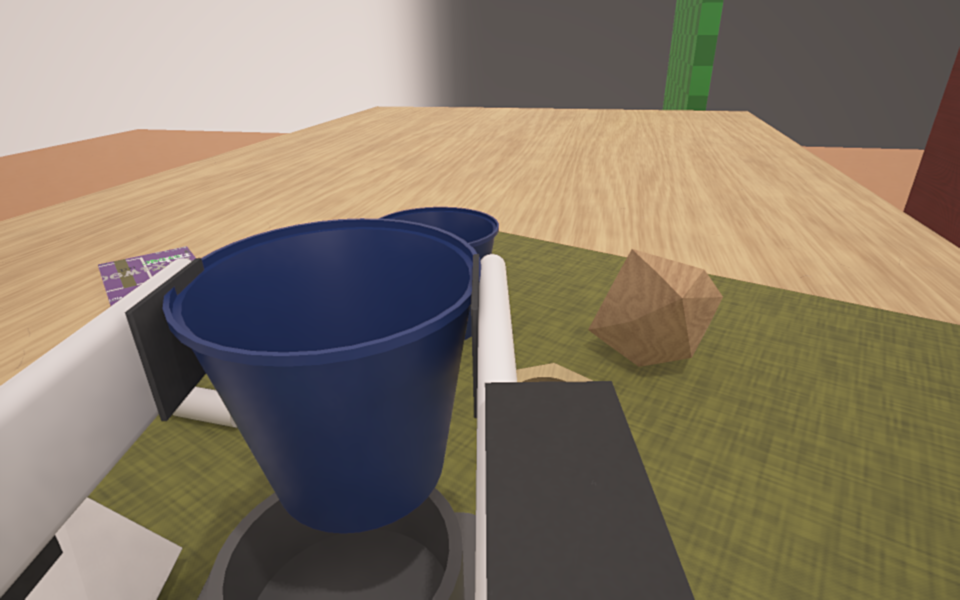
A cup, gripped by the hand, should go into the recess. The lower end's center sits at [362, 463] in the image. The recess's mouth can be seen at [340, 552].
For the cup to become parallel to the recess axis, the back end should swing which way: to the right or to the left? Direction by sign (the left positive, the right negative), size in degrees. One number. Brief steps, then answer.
Lower end at [362, 463]
50 mm back along its center line: [334, 287]
If it were straight, that would be at [336, 283]
The difference has a component of 2.7 px to the left
At about 4.92 px/mm, that's 2.7 / 4.92 = 0.5 mm
Its back end leans asin(0.5 / 50) = 1° that way, so its lower end points to the right
So: -1
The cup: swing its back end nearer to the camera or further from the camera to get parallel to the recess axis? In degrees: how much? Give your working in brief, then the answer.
Lower end at [362, 463]
50 mm back along its center line: [334, 287]
If it were straight, that would be at [336, 283]
The difference has a component of 3.7 px nearer to the camera
At about 1.92 px/mm, that's 3.7 / 1.92 = 1.9 mm
Its back end leans asin(1.9 / 50) = 2° that way, so its lower end points further from the camera
So: further, 2°
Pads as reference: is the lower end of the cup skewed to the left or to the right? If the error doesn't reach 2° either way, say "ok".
ok
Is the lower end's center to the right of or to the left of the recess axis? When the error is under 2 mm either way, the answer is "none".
right
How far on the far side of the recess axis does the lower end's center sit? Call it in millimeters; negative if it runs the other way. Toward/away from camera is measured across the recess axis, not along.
16.4
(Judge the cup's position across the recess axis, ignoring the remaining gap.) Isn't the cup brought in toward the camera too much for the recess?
No
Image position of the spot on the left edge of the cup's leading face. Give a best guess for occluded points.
[276, 484]
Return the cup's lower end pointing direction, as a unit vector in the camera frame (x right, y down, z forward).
[0.01, 0.88, 0.48]
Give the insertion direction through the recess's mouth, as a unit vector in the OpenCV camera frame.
[0.01, 0.90, 0.44]
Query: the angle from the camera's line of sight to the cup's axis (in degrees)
46°
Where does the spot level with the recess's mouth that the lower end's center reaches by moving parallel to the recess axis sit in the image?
[366, 491]
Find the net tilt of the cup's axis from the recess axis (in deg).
2°
